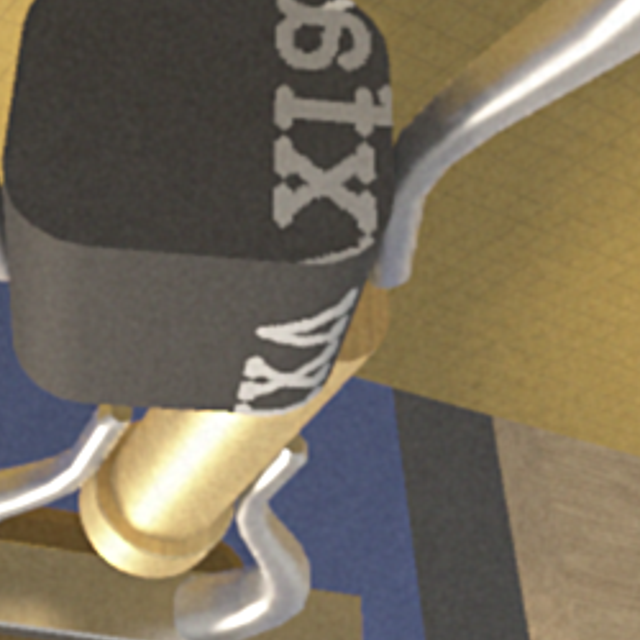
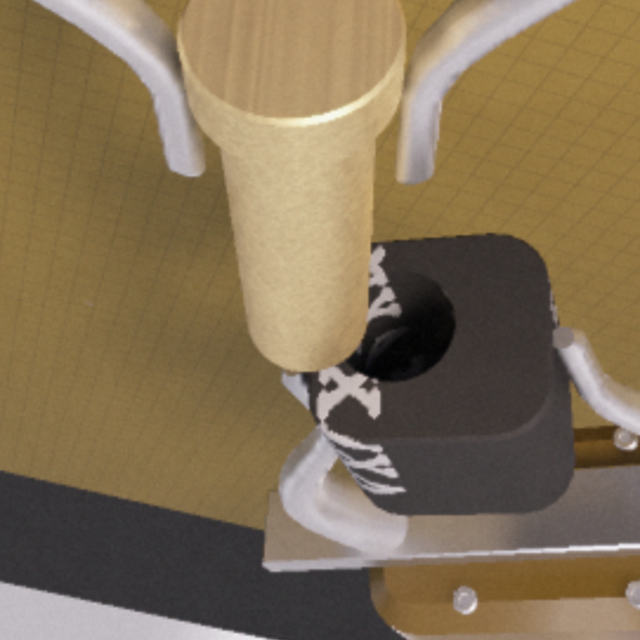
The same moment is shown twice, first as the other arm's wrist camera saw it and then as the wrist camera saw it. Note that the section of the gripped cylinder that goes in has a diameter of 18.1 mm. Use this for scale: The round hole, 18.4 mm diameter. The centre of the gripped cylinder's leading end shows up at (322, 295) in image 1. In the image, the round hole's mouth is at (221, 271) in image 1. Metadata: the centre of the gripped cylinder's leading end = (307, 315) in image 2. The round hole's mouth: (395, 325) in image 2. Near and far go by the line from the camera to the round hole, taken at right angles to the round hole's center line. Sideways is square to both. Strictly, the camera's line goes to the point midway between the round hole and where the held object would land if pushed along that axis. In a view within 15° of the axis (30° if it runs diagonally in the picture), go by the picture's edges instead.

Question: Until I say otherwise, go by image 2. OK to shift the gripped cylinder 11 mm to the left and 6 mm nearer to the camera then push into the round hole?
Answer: Not yet. That move goes the wrong way. Tilt the gripped cylinder's tail end 11.5 deg to the left and 8.1 deg further from the camera, pivoting on its tip. Shift the gripped cylinder 11 mm to the right and 6 mm nearer to the camera. Then guide it straight in.
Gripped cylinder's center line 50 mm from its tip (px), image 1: (189, 457)
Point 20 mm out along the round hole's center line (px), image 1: (205, 350)
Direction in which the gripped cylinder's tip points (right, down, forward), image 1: [0.33, -0.53, -0.78]
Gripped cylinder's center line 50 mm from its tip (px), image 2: (297, 136)
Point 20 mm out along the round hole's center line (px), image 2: (365, 261)
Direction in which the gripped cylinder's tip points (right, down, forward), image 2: [0.02, 0.55, 0.84]
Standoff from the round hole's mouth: 4 mm
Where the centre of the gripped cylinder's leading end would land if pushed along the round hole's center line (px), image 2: (314, 327)
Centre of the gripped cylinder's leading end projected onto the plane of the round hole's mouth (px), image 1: (327, 277)
